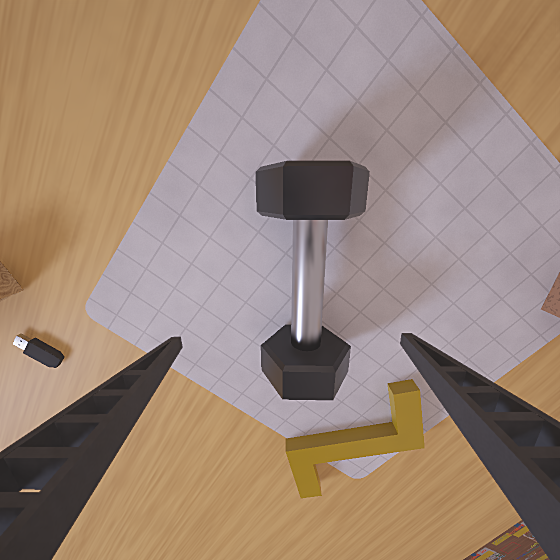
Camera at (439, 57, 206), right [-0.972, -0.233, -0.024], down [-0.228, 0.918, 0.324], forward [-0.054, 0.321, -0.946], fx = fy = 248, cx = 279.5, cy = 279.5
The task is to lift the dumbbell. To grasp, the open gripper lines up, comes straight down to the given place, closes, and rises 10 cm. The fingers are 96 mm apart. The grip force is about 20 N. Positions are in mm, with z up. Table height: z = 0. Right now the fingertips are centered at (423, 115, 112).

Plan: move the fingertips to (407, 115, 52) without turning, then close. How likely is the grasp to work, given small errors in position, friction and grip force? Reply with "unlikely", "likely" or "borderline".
unlikely

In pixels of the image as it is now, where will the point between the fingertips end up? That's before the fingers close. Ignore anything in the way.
(311, 295)

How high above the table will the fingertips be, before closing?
52 mm
